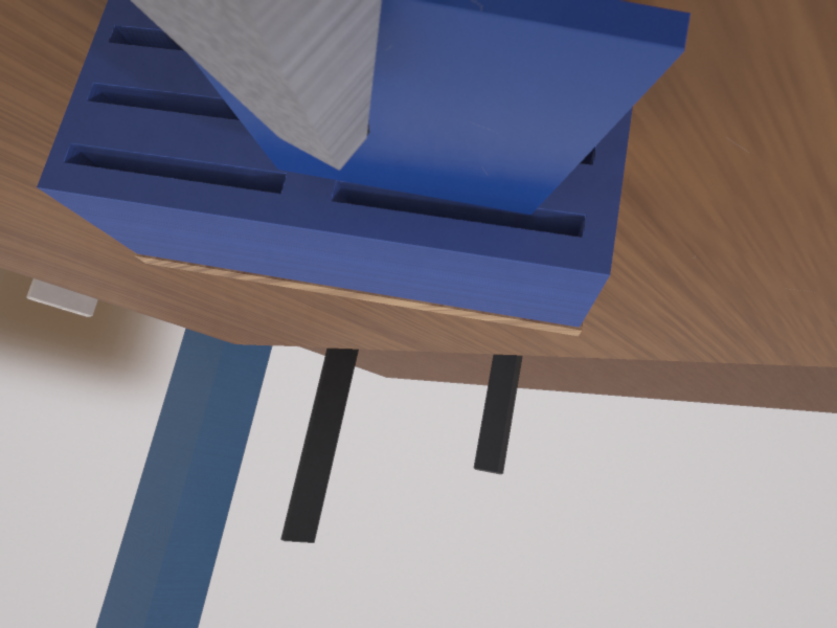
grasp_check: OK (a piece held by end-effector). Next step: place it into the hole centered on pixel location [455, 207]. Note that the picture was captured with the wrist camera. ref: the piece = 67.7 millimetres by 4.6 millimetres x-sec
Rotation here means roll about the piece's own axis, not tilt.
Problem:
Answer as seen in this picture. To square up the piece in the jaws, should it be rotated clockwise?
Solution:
Yes
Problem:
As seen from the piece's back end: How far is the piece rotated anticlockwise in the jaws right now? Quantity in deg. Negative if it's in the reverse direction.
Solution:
24.5
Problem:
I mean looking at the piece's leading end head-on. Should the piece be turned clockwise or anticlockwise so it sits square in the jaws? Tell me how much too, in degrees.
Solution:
Anticlockwise, 24.5 degrees
